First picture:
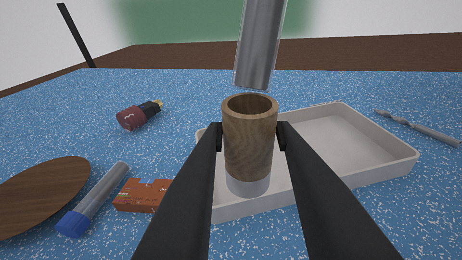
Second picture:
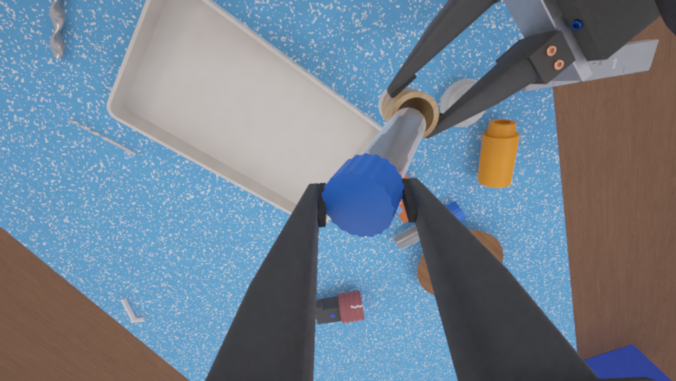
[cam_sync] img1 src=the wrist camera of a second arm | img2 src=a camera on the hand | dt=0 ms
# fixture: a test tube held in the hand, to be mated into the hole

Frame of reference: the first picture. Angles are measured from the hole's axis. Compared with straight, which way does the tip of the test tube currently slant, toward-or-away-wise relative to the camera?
Toward the camera
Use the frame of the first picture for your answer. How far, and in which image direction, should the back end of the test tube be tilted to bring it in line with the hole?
8° to the left
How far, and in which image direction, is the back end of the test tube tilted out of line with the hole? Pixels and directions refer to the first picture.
8° to the right
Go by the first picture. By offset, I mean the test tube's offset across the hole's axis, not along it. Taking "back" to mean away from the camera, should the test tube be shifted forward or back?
forward
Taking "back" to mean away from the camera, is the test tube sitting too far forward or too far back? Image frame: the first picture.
too far back
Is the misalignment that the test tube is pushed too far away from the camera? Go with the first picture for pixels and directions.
Yes
